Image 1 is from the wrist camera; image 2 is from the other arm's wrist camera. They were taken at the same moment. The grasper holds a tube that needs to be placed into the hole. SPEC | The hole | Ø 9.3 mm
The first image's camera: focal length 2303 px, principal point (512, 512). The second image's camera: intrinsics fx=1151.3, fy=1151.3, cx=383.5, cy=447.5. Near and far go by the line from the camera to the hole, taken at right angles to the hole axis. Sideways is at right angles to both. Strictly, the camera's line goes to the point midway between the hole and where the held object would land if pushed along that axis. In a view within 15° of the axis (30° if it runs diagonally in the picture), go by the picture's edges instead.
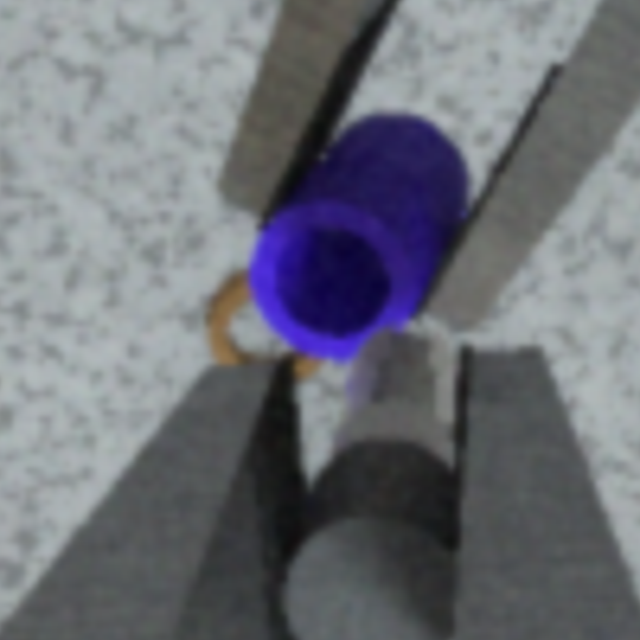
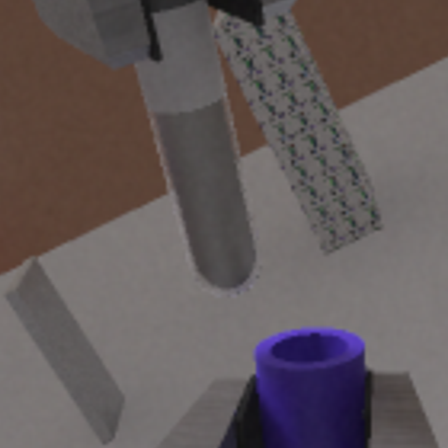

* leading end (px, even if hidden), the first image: (408, 363)
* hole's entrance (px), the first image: (331, 282)
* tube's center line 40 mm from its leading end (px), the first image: (381, 554)
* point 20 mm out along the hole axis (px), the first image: (263, 385)
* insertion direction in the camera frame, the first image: [0.17, -0.45, 0.88]
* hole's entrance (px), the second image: (309, 347)
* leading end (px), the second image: (233, 290)
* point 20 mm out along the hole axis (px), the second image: (296, 180)
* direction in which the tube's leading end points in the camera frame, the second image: [0.13, 0.78, 0.61]
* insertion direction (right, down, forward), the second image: [0.04, 0.89, 0.45]
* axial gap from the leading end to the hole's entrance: 8 mm
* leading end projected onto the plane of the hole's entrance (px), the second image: (240, 354)
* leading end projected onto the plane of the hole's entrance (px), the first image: (429, 323)
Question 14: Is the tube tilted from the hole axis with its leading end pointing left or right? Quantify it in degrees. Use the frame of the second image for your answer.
right, 6 degrees
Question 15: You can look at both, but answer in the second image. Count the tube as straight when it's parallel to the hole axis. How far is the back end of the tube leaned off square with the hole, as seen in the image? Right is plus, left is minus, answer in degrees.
-6°
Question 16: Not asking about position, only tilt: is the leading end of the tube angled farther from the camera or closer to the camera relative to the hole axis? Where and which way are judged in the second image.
farther
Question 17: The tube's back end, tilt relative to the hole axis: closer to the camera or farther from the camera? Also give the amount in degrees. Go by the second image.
closer, 10 degrees
